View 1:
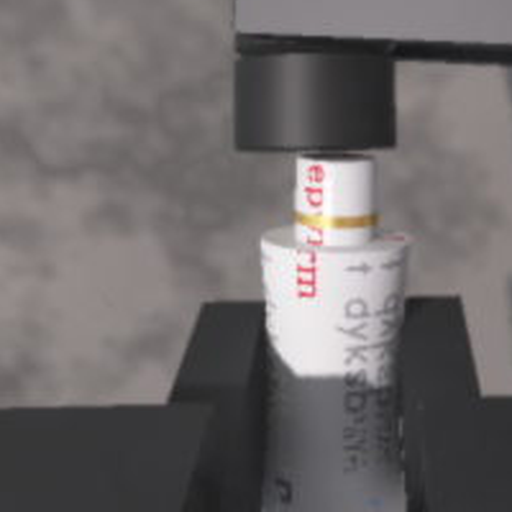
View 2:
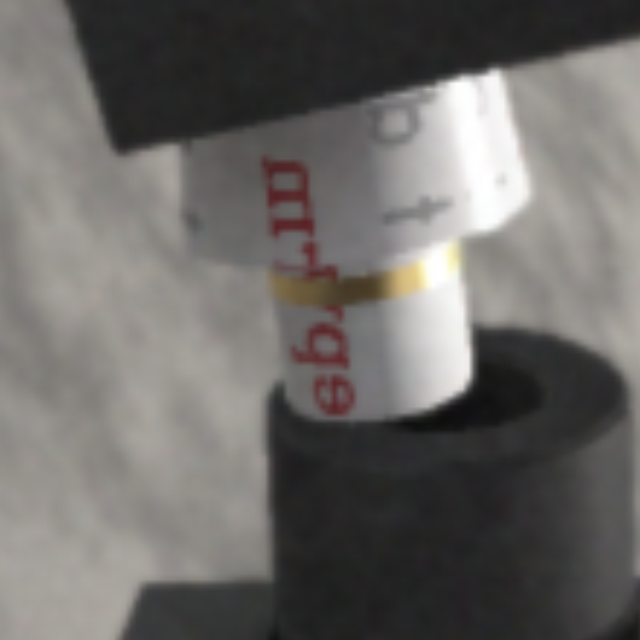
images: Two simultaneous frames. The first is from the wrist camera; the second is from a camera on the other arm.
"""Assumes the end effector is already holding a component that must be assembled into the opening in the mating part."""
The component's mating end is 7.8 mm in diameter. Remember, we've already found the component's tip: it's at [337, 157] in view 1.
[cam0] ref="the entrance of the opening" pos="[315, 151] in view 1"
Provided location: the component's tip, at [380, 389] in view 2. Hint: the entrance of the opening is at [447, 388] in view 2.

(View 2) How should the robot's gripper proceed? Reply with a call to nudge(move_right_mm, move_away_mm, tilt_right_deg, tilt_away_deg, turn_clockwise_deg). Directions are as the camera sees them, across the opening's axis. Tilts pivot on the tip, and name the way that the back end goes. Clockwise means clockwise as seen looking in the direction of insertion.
nudge(2.8, 1.2, 6, -4, 0)
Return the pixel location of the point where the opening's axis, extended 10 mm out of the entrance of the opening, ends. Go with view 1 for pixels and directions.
[316, 263]
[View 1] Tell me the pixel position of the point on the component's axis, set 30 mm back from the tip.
[332, 487]
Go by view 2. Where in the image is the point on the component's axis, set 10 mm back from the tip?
[346, 153]
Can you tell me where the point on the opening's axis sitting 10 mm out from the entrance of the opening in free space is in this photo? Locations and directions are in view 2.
[439, 157]
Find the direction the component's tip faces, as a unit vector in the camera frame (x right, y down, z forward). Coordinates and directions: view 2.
[0.14, 0.99, 0.07]
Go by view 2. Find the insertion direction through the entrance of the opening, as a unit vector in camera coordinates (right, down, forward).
[0.04, 0.99, 0.13]
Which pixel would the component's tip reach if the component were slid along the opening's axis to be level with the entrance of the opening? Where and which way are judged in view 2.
[381, 403]
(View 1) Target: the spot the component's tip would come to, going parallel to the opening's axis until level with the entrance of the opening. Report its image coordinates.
[337, 150]
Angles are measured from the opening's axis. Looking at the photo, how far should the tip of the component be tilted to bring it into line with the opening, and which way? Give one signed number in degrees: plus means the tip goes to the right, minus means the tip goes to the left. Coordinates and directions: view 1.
-2°
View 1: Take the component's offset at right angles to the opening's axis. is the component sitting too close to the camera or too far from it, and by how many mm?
too far from the camera, 2.2 mm
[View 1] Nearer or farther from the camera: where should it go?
nearer
